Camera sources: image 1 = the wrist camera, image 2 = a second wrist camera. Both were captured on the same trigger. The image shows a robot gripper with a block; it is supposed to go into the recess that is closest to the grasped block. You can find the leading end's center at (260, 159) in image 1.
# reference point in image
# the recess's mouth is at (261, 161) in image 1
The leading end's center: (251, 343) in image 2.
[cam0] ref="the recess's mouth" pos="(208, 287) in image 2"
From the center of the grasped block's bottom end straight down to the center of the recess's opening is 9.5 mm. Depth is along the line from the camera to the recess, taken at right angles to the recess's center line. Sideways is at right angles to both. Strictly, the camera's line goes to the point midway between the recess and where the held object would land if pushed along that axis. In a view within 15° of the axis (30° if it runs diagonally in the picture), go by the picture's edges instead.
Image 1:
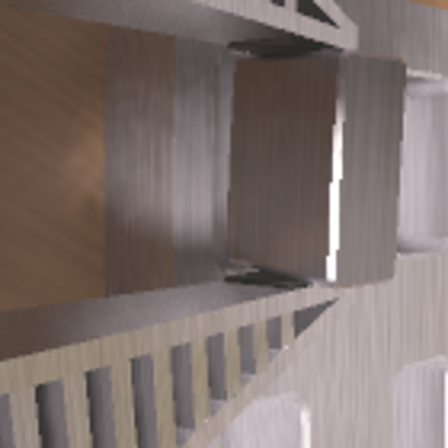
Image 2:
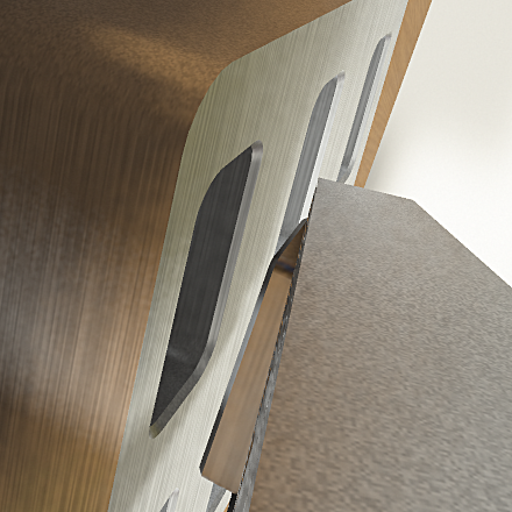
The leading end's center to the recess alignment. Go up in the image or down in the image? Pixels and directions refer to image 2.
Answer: up
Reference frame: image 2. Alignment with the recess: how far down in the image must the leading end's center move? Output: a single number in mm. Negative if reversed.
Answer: -4.3
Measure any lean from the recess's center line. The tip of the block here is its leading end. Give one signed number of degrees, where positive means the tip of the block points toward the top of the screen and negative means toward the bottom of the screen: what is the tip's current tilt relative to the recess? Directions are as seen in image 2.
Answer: 3
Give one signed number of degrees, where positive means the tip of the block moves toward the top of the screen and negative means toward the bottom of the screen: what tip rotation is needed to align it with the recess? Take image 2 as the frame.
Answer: -3
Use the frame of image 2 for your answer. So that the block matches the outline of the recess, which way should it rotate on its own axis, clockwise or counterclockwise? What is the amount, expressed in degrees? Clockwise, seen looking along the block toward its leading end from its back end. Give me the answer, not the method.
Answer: 0 deg
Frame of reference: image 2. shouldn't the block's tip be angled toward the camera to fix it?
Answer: no
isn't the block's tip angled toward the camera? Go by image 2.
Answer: yes
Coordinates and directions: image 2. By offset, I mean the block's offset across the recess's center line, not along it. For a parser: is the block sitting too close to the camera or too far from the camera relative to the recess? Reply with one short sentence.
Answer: It is too close to the camera.
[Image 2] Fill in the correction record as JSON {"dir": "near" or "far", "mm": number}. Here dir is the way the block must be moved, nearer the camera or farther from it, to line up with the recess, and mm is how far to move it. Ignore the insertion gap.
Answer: {"dir": "far", "mm": 5.9}
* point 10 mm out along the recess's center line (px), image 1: (295, 160)
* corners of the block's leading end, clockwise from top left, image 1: (236, 59), (293, 66), (284, 253), (227, 257)
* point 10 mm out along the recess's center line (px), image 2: (274, 315)
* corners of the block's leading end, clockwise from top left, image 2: (304, 217), (235, 409), (197, 470), (270, 260)
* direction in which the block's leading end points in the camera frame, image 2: [-0.91, -0.38, 0.16]
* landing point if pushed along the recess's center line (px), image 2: (183, 315)
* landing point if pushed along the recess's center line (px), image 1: (228, 160)
